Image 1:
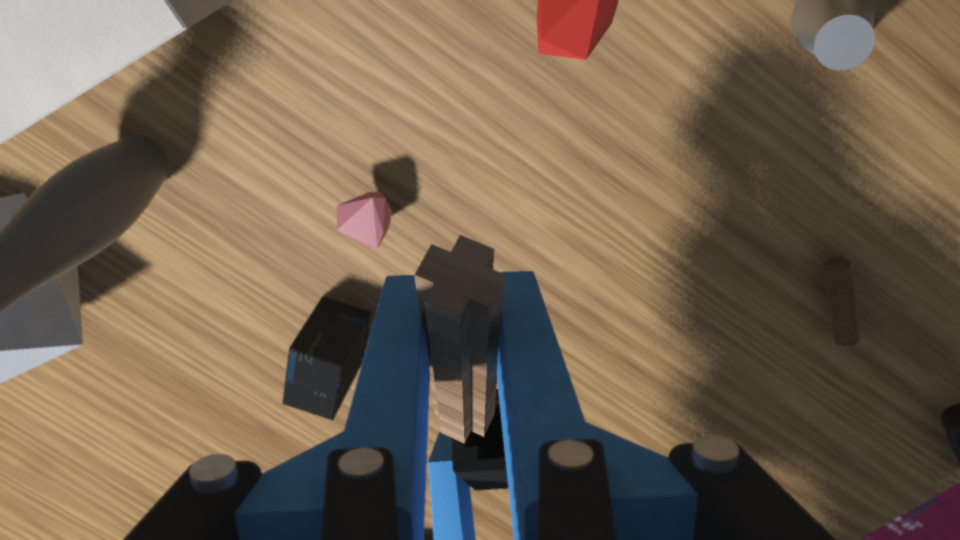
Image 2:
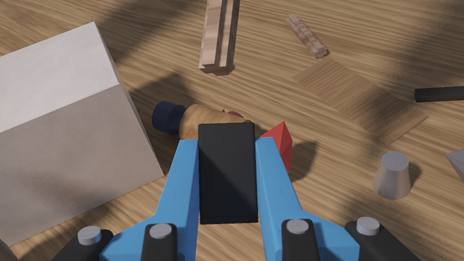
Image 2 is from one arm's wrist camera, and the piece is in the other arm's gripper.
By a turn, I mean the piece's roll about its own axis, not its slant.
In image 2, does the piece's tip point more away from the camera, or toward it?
toward
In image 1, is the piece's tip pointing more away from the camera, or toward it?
away
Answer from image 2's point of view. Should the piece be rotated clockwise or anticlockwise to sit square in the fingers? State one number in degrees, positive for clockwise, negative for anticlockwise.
27
